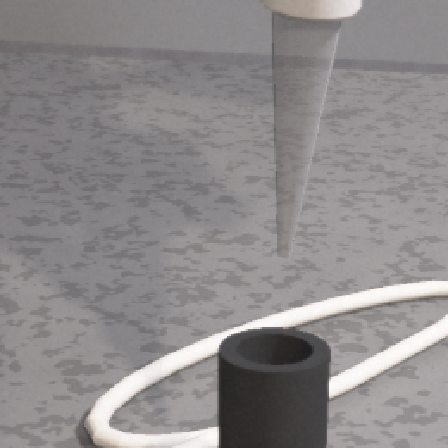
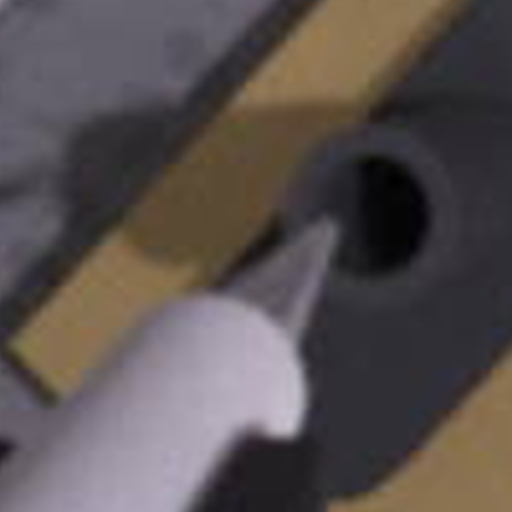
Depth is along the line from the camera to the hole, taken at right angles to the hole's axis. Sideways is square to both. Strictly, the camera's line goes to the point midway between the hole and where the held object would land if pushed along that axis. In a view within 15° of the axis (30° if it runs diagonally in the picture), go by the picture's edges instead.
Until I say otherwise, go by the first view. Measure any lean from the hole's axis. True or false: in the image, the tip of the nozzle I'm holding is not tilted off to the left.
False
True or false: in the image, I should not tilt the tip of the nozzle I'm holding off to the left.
True
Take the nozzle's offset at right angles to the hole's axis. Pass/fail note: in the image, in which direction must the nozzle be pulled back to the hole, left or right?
Left
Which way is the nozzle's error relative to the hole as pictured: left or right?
Right
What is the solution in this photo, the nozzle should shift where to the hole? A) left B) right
A
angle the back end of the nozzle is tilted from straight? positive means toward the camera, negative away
+10°
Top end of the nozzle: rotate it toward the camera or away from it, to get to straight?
Away
